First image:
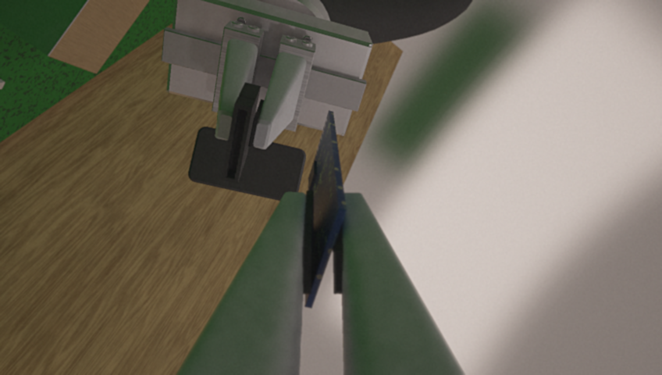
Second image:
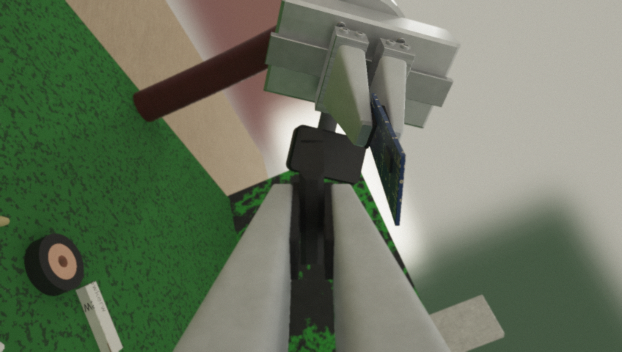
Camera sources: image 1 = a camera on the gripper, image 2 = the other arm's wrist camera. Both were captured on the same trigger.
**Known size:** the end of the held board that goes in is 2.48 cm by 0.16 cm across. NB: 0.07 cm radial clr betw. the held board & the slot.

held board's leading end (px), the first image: [320, 145]
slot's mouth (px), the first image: [236, 145]
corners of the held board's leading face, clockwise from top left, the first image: [328, 110], [333, 111], [312, 178], [308, 177]
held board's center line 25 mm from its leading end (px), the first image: [321, 177]
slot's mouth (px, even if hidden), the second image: [311, 173]
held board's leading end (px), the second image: [400, 192]
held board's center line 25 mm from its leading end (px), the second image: [387, 158]
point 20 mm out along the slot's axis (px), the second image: [311, 142]
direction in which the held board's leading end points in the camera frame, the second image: [0.00, 0.45, -0.89]
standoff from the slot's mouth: 2.0 mm
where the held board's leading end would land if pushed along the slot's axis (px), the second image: [401, 196]
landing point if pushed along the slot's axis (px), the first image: [320, 143]

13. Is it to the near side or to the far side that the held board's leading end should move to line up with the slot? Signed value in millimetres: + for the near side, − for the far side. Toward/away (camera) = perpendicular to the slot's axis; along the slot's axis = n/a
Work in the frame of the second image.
13.3

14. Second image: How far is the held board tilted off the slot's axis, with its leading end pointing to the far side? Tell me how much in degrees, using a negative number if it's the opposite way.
-4

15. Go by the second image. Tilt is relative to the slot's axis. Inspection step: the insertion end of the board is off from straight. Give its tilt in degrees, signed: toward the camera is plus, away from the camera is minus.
4°

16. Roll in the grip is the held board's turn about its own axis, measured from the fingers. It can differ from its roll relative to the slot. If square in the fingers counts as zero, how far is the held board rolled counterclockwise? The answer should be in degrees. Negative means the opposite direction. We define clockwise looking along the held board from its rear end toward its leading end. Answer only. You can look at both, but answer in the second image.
-16

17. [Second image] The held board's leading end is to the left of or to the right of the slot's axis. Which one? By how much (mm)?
25.1 mm right

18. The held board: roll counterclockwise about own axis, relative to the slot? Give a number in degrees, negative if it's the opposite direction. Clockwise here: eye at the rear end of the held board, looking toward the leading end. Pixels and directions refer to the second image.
-1

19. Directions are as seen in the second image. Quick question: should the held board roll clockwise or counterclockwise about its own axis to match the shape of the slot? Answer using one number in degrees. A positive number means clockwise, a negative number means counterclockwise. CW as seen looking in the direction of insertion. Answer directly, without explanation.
-1

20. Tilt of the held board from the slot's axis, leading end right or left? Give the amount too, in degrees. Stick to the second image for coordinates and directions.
1 degree right
